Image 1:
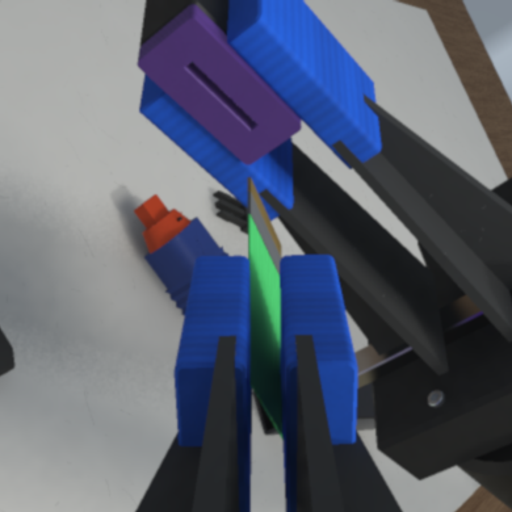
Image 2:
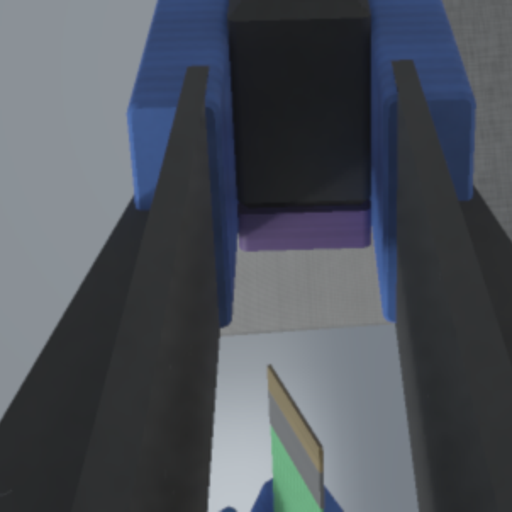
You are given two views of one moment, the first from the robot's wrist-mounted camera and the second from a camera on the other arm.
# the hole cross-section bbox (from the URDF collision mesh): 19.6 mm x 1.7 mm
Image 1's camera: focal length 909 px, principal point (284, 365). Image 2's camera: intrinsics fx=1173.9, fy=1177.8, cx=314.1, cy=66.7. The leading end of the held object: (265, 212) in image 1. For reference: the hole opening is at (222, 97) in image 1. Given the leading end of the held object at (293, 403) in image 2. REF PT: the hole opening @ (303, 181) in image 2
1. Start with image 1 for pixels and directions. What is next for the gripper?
Twist the held object 22° counterclockwise, as seen from its rear end. Move the held object 8.7 mm left and 6.4 mm closer to the camera. Then guide it straight in.
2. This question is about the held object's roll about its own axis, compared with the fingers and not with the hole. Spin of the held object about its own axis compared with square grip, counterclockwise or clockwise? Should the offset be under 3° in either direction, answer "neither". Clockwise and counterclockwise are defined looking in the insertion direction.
Counterclockwise
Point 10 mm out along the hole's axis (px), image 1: (221, 127)
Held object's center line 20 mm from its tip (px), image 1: (266, 289)
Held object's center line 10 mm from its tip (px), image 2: (295, 463)
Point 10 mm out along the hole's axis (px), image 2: (305, 247)
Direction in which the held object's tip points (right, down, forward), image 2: [-0.02, -0.92, -0.39]
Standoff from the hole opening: 27.5 mm
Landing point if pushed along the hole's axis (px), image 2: (287, 223)
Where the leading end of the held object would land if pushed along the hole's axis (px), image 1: (263, 123)
